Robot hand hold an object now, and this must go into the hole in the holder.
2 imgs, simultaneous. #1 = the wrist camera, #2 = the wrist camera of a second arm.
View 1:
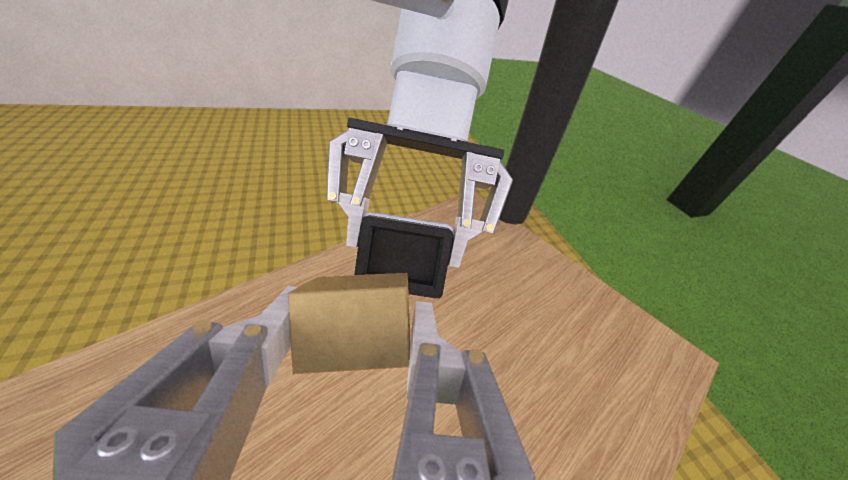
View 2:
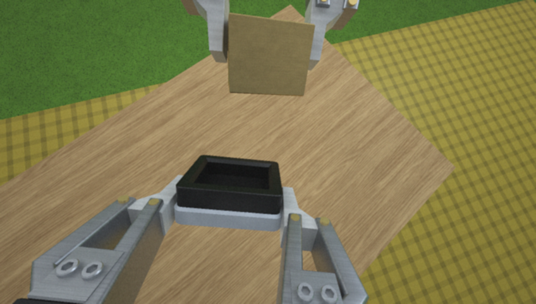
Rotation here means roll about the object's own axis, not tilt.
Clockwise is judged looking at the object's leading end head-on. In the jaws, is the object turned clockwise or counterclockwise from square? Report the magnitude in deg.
clockwise, 10 degrees
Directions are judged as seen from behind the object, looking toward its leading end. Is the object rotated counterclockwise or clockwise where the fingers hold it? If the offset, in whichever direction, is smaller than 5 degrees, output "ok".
counterclockwise
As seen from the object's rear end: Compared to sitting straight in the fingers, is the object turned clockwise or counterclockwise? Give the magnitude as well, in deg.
counterclockwise, 10 degrees
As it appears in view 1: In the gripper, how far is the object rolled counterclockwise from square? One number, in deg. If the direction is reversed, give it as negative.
+10
